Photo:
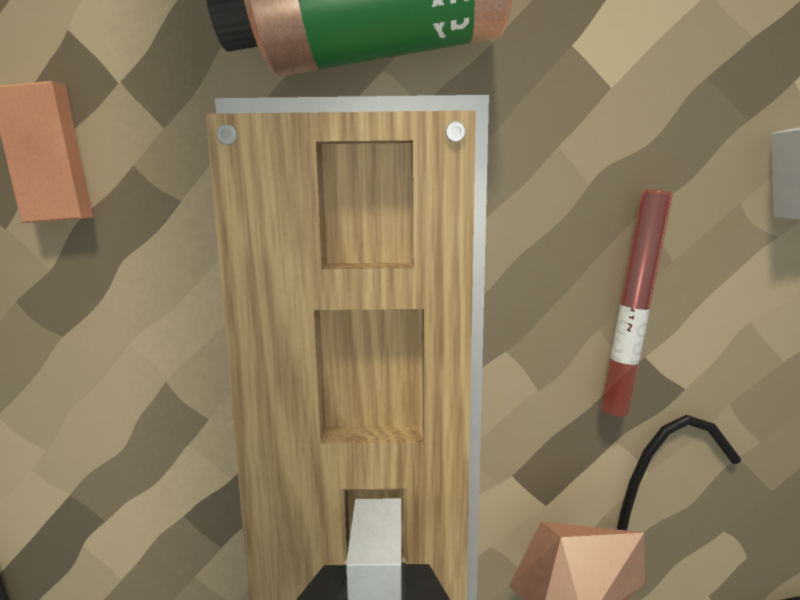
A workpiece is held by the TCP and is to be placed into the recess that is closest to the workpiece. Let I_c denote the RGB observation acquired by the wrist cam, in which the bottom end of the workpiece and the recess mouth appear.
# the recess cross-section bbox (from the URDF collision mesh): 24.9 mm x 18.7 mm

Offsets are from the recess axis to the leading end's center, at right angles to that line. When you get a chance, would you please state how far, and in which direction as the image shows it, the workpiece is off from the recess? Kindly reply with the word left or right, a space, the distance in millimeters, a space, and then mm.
right 1.4 mm
